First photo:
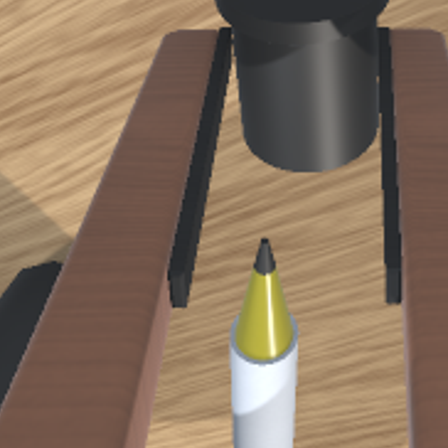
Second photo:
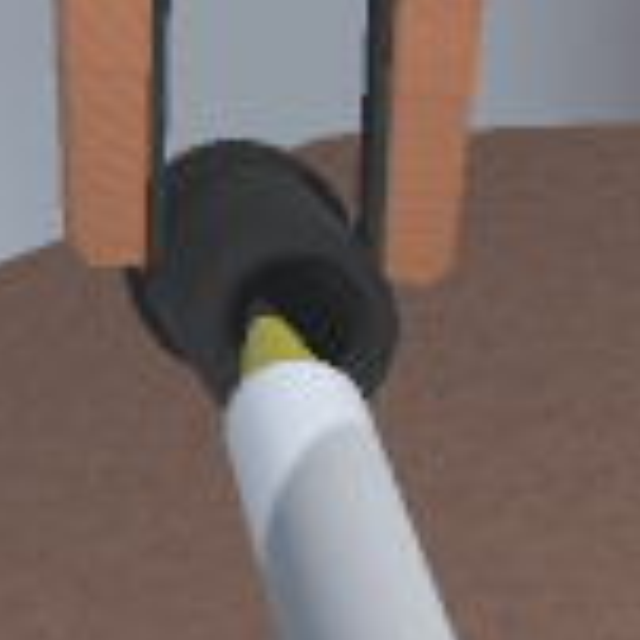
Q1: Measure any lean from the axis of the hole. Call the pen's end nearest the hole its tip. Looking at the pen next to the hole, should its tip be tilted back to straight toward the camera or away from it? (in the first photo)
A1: Its tip should be tilted back away from the camera.

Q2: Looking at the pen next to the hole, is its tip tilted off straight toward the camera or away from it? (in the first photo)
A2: Its tip is tilted off toward the camera.

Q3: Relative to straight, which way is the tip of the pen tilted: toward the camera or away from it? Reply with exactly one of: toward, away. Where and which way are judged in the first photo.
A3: toward

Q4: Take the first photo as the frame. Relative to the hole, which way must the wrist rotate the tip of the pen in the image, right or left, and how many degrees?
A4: Left, 4 degrees

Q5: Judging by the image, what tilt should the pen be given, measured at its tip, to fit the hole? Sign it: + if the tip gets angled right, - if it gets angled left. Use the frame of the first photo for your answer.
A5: -4°

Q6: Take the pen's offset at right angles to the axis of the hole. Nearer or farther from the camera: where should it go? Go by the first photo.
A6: farther

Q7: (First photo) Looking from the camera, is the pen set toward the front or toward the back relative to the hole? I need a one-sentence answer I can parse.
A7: It is set toward the front.

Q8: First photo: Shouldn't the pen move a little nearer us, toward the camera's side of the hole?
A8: No

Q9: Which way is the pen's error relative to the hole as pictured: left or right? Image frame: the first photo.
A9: Left
